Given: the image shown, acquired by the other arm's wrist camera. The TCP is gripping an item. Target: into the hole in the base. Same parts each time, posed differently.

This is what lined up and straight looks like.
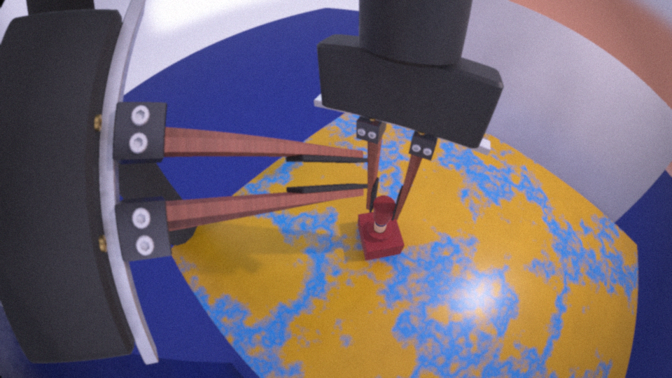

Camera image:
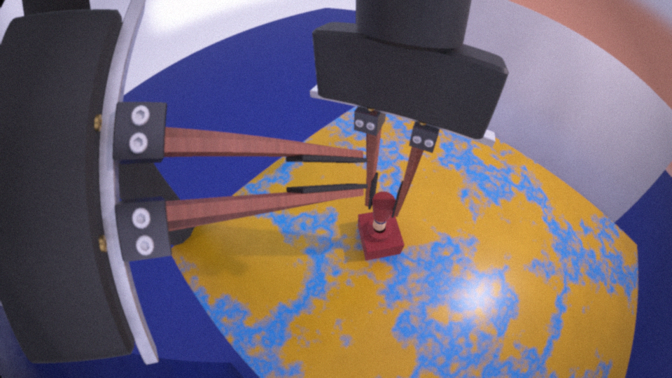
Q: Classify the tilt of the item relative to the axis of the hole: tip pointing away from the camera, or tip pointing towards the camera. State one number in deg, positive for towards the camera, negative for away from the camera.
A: 0
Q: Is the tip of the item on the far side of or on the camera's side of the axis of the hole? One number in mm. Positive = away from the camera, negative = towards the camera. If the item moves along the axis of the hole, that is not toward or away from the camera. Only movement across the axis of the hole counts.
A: -2.7
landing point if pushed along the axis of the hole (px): (378,229)

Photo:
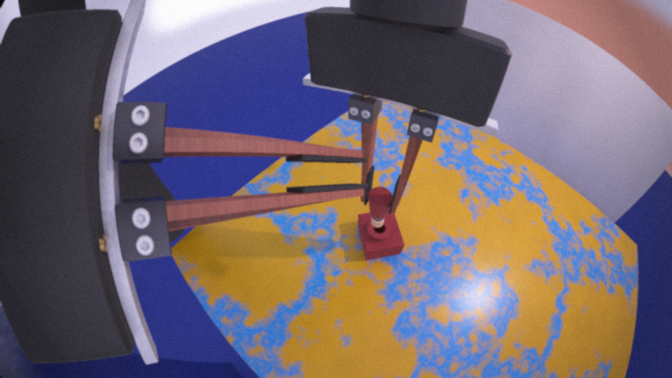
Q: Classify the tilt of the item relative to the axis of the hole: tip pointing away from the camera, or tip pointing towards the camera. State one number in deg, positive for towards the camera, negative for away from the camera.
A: -1
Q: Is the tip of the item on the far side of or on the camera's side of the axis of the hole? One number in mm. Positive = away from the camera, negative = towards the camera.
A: -5.4
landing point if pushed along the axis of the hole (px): (375,231)

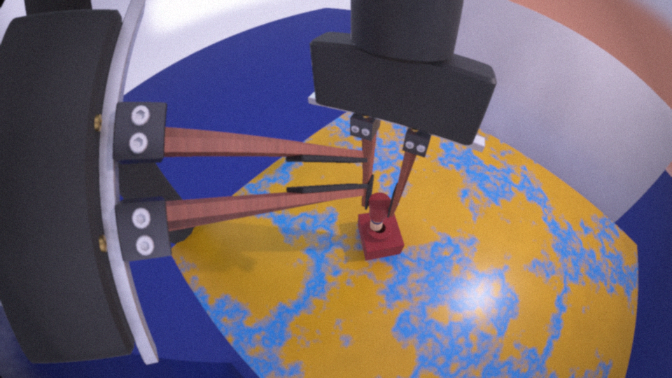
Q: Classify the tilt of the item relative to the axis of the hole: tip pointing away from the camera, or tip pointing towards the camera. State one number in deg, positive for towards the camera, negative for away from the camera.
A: 2
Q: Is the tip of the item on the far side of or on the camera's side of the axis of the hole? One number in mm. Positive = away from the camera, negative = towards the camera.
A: 0.7
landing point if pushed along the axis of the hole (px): (375,226)

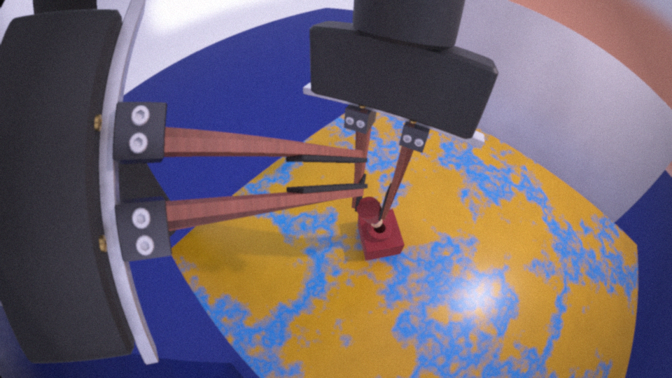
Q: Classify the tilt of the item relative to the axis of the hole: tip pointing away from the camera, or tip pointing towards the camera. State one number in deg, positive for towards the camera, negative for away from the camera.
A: -17
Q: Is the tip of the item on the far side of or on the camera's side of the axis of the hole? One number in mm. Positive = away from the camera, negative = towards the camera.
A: 1.0
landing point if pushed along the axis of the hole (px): (375,226)

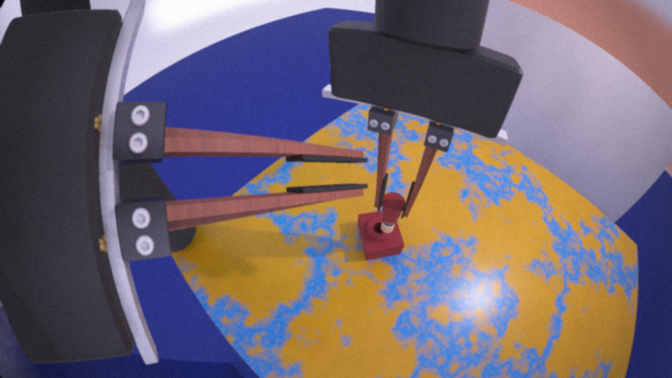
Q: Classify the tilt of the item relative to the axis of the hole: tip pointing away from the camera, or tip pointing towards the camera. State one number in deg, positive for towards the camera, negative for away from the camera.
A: 3
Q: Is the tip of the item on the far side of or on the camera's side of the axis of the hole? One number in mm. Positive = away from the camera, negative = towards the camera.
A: -4.4
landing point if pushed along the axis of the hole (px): (385,232)

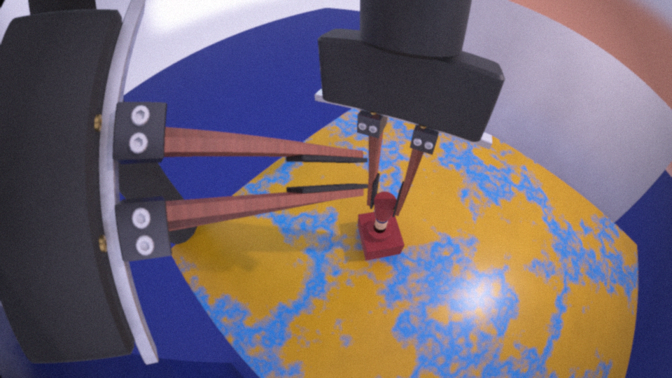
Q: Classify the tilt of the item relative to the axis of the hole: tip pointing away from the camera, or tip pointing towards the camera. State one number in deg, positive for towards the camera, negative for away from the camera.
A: 0
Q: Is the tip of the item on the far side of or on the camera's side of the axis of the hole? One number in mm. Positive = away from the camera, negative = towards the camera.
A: 2.2
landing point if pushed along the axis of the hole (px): (380,226)

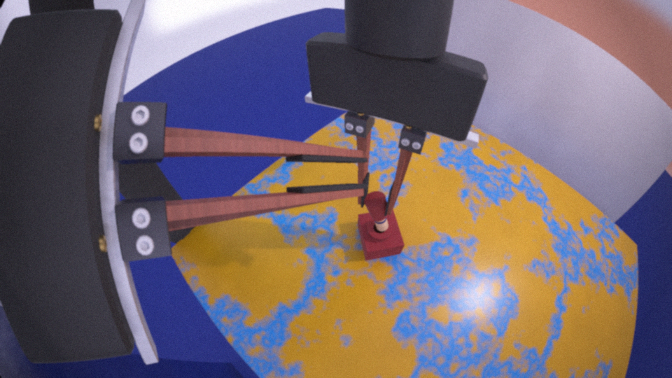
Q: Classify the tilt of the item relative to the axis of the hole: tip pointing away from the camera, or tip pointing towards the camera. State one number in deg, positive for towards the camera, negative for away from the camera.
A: 3
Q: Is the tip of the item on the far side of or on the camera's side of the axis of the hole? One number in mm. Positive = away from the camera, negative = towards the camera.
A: 1.3
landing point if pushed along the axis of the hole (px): (382,227)
